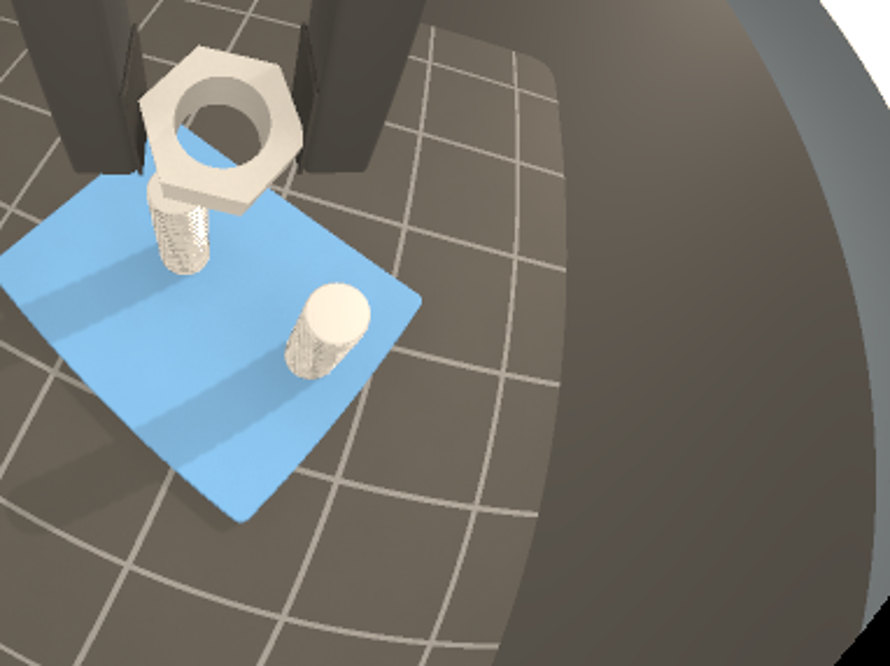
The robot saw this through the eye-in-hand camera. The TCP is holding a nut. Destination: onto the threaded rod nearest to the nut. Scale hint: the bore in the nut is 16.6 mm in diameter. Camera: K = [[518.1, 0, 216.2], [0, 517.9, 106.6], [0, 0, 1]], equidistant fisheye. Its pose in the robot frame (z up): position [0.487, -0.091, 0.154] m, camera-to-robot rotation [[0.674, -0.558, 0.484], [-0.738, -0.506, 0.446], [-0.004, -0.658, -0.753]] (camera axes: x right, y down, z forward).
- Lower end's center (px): [218, 144]
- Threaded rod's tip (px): [176, 187]
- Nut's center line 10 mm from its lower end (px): [221, 127]
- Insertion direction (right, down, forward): [0.00, 0.66, 0.75]
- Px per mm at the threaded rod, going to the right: 3.9
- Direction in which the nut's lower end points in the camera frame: [-0.05, 0.36, 0.93]
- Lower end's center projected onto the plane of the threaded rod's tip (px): [218, 221]

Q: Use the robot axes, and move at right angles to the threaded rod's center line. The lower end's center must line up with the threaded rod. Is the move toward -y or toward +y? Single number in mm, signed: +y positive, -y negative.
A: 14.4

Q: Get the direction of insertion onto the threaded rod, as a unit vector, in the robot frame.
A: [0.00, 0.00, -1.00]

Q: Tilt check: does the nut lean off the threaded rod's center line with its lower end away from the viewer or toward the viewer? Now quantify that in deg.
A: 20 degrees away

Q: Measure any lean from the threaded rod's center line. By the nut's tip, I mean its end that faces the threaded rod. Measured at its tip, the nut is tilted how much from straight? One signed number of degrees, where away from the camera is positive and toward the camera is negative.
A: +20°

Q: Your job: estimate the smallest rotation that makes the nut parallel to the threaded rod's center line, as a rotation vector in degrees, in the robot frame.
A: [-16, 13, 0]

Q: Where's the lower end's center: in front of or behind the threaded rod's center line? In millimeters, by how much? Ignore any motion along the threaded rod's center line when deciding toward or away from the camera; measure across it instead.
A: 10.5 mm in front

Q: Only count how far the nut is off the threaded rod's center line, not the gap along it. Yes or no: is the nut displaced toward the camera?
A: Yes
